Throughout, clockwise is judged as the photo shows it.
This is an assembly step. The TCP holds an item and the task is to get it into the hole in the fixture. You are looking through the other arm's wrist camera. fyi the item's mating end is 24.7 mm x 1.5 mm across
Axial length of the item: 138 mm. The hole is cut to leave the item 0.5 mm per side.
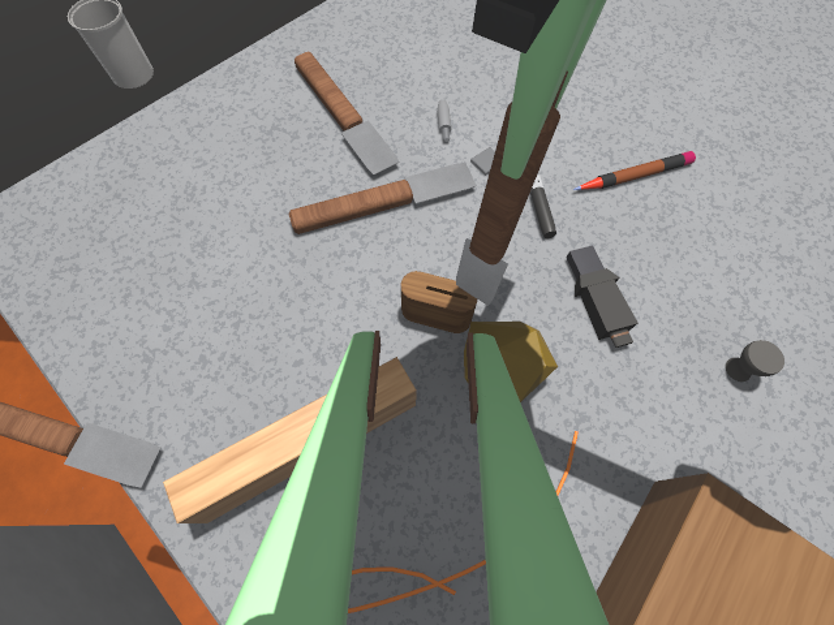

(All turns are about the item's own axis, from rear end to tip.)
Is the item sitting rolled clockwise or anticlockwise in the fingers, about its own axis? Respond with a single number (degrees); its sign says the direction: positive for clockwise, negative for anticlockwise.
8
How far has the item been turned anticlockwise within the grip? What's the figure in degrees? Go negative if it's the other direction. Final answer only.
-8
